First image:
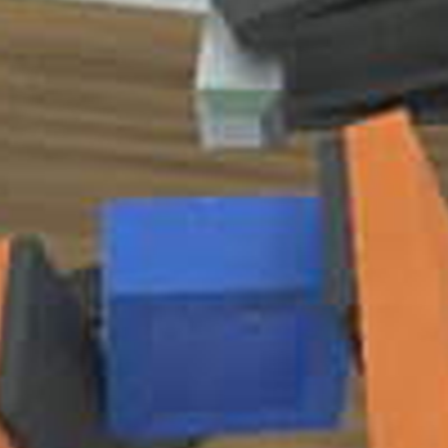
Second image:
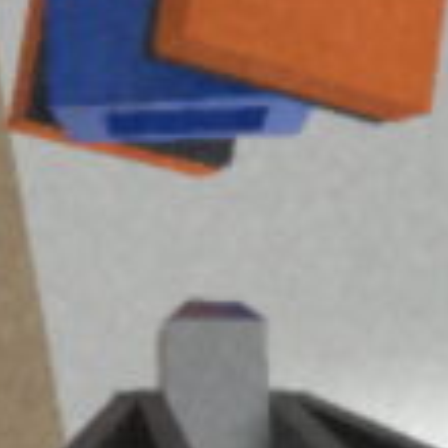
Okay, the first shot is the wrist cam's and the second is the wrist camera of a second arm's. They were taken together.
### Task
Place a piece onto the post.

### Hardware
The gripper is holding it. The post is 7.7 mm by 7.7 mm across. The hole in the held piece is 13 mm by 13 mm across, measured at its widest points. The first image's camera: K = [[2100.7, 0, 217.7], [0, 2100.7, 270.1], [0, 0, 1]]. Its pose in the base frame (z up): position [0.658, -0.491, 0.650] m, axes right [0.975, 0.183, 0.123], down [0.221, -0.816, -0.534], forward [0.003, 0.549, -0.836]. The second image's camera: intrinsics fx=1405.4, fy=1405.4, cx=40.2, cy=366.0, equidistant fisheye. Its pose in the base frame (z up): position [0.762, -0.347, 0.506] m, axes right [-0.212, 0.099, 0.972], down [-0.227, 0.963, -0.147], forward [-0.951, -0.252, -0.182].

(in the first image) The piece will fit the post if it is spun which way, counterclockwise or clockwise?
counterclockwise
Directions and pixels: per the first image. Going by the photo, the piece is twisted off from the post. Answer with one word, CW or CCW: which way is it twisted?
CW
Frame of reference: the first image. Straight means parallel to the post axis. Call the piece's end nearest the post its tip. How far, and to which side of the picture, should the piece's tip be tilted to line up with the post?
11° to the right
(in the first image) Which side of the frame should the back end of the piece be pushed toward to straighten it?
Left
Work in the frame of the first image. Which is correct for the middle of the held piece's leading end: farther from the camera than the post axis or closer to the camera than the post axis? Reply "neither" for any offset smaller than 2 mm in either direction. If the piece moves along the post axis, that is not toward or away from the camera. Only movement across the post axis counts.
neither
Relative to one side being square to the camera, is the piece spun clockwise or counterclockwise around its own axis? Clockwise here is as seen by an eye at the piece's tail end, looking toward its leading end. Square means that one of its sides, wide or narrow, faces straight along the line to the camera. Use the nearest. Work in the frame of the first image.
clockwise
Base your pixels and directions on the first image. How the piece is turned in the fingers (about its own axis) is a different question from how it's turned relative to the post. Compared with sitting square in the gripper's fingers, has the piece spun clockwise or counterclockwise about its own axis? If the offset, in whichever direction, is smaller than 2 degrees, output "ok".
clockwise
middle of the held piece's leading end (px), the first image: (220, 272)
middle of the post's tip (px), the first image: (238, 133)
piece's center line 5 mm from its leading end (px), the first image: (225, 318)
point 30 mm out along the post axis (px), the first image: (202, 401)
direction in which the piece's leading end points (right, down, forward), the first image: [-0.08, -0.78, 0.63]
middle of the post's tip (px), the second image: (209, 305)
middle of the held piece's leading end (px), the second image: (185, 122)
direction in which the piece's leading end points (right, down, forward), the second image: [0.03, 1.00, 0.02]
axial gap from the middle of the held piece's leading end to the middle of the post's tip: 15.2 mm
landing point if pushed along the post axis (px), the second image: (190, 306)
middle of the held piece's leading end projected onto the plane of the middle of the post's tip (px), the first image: (237, 144)
